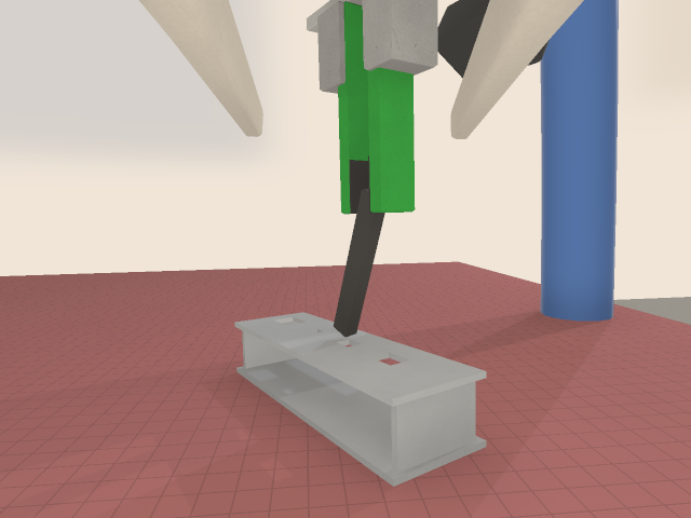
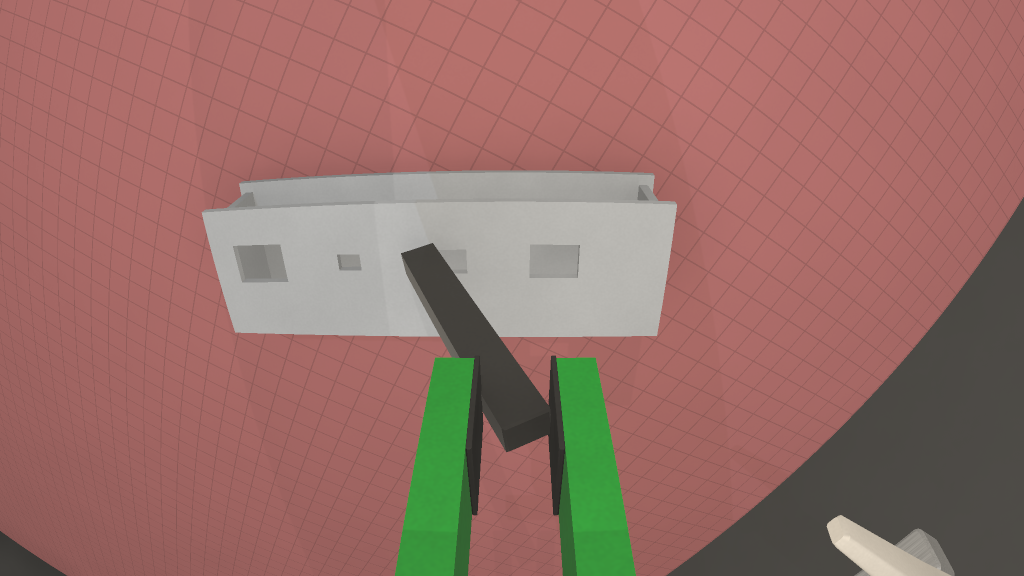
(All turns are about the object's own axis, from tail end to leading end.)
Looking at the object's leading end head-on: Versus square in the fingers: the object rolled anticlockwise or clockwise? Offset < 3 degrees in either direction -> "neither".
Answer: Clockwise

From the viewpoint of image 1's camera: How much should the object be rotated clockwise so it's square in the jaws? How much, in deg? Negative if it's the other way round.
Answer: 7

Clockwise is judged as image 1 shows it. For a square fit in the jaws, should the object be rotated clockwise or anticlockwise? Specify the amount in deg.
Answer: Clockwise, 7 degrees
